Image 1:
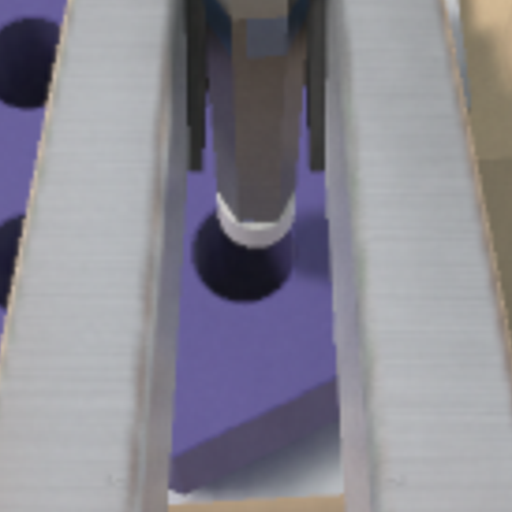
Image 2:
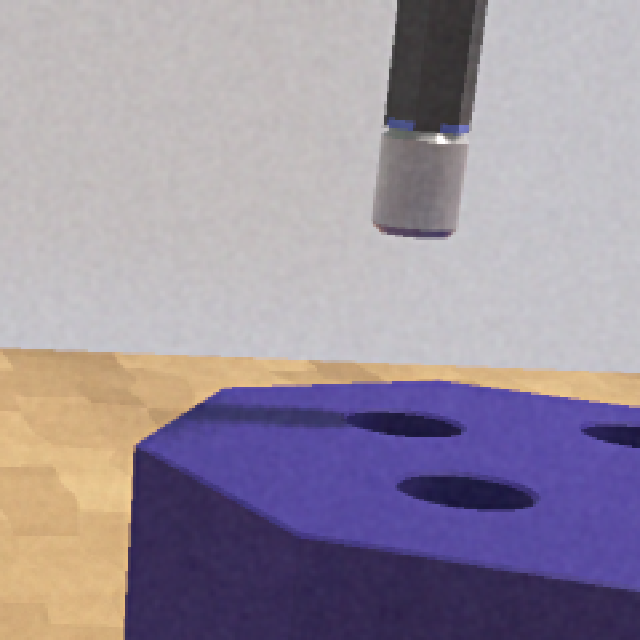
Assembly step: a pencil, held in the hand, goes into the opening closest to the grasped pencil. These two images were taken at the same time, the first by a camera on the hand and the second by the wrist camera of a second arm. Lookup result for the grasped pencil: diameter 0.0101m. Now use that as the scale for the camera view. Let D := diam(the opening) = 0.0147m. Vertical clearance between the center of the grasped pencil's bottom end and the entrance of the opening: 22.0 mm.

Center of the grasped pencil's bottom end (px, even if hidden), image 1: [256, 211]
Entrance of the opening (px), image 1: [244, 251]
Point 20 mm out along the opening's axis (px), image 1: [243, 216]
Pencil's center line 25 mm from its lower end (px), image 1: [256, 158]
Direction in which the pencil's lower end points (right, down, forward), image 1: [0.00, 0.43, 0.90]
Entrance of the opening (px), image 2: [403, 422]
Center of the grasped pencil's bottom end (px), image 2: [413, 234]
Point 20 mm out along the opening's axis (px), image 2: [425, 252]
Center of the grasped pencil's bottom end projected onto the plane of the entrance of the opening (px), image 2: [389, 421]
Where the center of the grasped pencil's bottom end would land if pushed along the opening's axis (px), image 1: [256, 250]
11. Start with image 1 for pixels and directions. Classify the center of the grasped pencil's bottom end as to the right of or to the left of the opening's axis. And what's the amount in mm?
1.7 mm right
